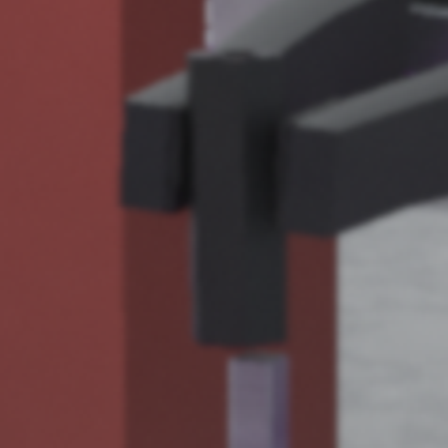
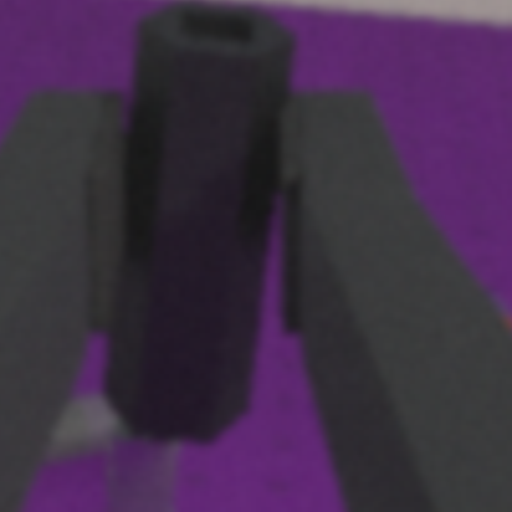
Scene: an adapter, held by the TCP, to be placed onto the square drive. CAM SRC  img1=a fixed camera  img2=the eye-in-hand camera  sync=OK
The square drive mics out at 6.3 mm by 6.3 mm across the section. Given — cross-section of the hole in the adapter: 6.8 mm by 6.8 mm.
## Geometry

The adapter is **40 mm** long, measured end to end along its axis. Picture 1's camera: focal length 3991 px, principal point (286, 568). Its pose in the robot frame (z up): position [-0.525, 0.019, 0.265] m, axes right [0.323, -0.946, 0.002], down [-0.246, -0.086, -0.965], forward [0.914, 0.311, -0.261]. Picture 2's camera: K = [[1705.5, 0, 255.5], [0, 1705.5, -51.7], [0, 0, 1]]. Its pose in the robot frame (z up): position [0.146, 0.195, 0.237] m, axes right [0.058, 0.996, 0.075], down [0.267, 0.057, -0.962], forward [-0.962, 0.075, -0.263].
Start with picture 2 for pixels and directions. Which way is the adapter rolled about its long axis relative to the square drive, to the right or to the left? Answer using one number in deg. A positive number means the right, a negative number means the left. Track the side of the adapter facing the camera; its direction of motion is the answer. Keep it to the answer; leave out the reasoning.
3.4
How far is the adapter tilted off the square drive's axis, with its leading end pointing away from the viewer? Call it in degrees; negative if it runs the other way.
2.6
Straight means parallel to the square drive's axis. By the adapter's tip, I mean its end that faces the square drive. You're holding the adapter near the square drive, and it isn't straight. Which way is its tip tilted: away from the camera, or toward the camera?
away
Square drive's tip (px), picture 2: (146, 423)
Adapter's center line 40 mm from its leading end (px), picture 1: (235, 56)
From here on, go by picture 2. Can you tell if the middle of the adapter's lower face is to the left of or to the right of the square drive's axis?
Right
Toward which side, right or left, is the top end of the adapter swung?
right
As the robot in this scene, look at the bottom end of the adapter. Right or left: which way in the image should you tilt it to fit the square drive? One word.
right
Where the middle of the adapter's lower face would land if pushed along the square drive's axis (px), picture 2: (173, 425)
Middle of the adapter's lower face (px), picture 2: (175, 406)
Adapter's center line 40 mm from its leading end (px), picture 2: (217, 30)
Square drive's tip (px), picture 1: (258, 357)
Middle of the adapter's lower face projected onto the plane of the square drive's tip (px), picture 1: (240, 355)
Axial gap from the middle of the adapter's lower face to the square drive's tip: 2.1 mm
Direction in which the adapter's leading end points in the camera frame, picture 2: [-0.11, 0.95, 0.30]
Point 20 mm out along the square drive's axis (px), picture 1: (258, 217)
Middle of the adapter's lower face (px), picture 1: (240, 341)
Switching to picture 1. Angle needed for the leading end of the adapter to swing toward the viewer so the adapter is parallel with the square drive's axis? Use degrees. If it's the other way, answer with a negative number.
-3.2
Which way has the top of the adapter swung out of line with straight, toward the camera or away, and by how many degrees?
Away from the camera, 3.2°
